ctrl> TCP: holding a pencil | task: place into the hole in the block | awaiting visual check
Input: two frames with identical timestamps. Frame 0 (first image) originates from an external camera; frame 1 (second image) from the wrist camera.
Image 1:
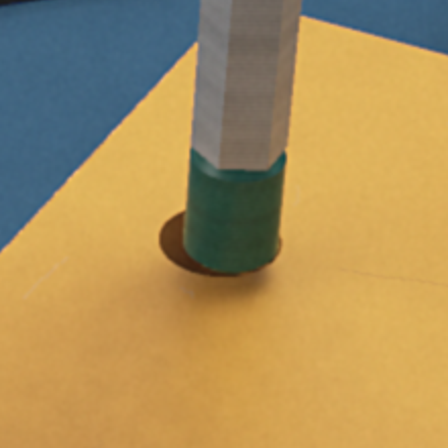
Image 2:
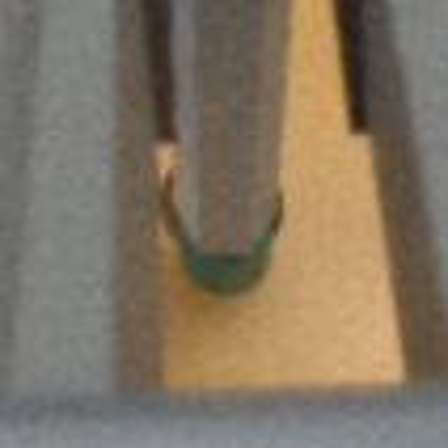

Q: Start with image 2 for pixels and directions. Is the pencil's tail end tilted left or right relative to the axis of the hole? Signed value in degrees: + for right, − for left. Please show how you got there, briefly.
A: Bottom at [224, 249]
50 mm back along its center line: [227, 43]
If it were straight, that would be at [209, 44]
The difference has a component of 18.7 px right
At about 13.79 px/mm, that's 18.7 / 13.79 = 1.4 mm
Its tail end leans asin(1.4 / 50) = 2° that way, so its bottom points left
=> 2
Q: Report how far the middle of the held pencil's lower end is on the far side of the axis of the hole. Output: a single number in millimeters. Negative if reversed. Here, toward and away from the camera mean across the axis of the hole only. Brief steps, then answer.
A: Image 2: bottom at [224, 249], hole at [221, 203]
Image 1: bottom at [229, 251], hole at [220, 240]
Let g be the gap along the axis, d the offset away from image 2's camera, and s the offset to the right in image 2
s ≈ 0.0 mm
In image 2 it looks -4.0 mm out along the axis: 0.3 g + 0.95 d = -4.0
In image 1 it looks -1.0 mm out along the axis: 0.81 g + 0.57 d + 0.12 s = -1.0
Solving: g = 2.2 mm, d = -4.9 mm
=> -4.9
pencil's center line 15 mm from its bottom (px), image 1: [241, 117]
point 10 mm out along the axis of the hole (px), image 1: [224, 153]
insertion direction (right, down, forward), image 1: [-0.03, 0.83, 0.56]
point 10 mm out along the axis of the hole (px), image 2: [219, 168]
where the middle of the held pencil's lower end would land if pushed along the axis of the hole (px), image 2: [225, 255]
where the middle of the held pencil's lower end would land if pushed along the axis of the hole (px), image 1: [229, 270]
